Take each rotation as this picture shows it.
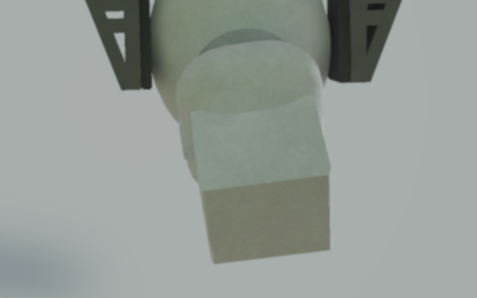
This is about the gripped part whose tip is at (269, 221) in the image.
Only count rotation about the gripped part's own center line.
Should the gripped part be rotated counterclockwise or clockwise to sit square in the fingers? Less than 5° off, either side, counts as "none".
clockwise
